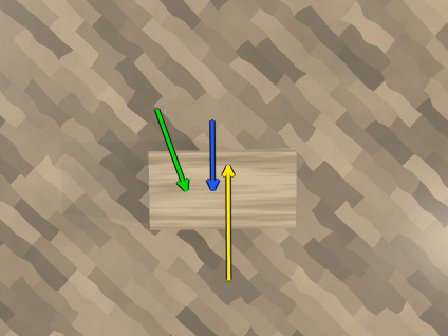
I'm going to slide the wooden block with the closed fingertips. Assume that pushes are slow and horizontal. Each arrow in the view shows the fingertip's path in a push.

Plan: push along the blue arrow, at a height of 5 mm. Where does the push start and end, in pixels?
From (212, 121) to (212, 188)

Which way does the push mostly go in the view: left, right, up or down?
down

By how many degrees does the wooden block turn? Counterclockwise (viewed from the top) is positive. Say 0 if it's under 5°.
0
